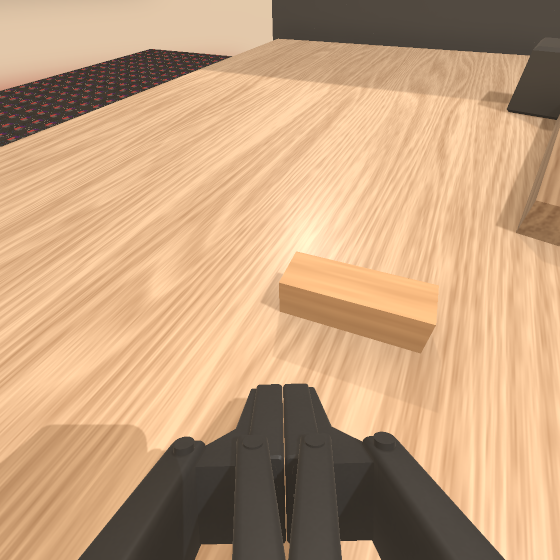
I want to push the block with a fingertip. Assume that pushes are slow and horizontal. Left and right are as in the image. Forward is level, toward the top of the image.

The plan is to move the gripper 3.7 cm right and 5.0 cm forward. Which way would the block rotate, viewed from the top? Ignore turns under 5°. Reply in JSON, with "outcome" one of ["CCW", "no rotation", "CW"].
{"outcome": "CCW"}
